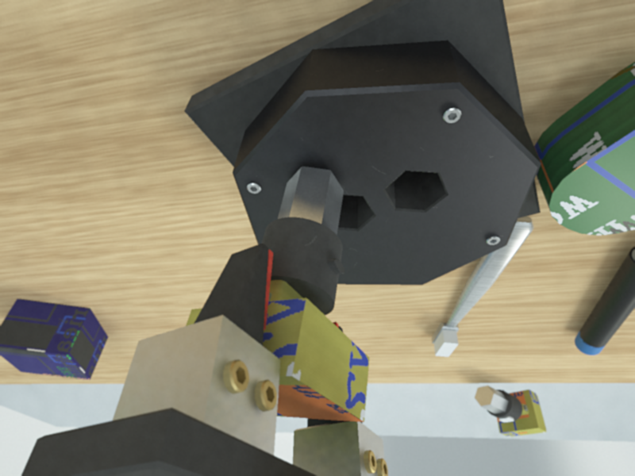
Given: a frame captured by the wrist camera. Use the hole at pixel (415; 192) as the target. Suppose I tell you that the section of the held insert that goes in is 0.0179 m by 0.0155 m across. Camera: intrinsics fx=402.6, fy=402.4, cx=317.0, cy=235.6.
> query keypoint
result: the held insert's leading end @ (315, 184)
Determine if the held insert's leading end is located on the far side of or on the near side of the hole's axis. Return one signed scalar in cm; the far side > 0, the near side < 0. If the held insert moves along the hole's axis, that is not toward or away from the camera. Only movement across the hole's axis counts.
-0.58
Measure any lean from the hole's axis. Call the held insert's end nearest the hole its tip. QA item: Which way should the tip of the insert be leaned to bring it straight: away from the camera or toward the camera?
The tip should be leaned 4° away from the camera.
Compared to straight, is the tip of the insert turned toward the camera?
Yes
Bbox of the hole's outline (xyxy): [386, 171, 445, 211]
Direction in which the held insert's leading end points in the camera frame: [0.15, -0.81, 0.56]
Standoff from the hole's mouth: 0.17 cm
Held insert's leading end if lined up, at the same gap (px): (416, 196)
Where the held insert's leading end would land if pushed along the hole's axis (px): (316, 180)
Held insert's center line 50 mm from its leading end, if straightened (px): (299, 332)
